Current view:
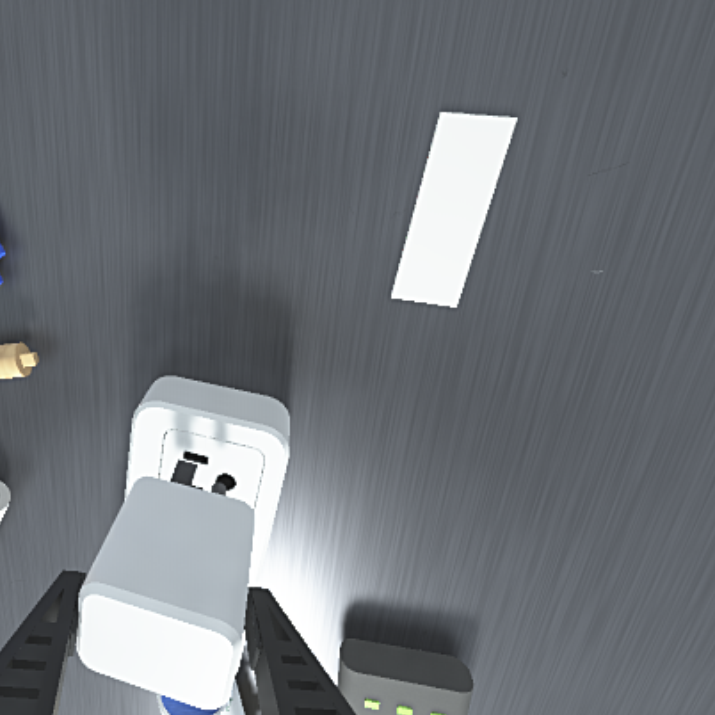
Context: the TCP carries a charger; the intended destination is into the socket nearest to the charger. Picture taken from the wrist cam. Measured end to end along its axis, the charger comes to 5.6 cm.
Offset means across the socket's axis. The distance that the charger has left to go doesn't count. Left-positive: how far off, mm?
1.7 mm
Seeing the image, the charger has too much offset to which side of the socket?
The left
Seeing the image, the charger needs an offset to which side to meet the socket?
The right
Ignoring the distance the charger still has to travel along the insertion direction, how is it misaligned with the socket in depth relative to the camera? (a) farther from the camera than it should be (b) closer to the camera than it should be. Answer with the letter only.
b
